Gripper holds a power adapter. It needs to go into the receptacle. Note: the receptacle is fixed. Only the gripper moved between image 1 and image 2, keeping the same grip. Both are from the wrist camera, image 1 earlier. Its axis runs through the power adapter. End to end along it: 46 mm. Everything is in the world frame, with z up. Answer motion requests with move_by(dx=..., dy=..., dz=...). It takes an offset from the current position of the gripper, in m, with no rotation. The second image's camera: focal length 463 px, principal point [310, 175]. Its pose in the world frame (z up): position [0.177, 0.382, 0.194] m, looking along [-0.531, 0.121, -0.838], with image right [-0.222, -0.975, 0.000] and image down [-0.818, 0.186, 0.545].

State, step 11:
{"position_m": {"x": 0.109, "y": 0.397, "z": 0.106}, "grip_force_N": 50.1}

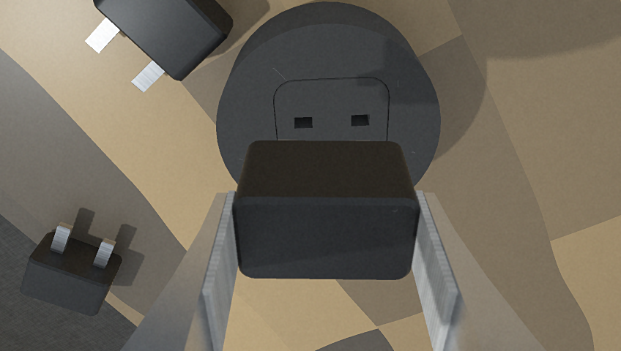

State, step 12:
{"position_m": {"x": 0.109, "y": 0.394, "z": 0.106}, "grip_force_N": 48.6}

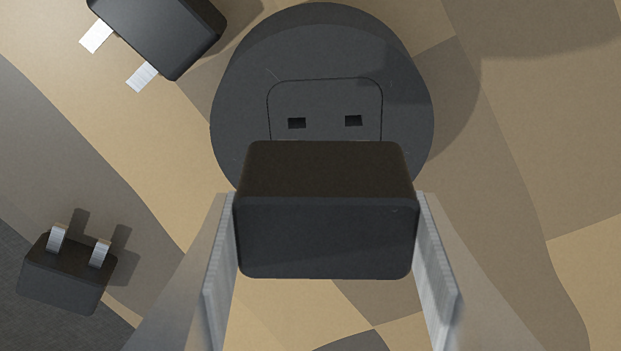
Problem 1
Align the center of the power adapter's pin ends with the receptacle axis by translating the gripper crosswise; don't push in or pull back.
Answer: move_by(dx=-0.010, dy=0.000, dz=0.000)
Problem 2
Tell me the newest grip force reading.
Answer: 48.6 N
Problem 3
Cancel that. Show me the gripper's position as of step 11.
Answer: {"x": 0.109, "y": 0.397, "z": 0.106}
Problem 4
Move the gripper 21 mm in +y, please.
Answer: move_by(dx=0.000, dy=0.021, dz=0.000)
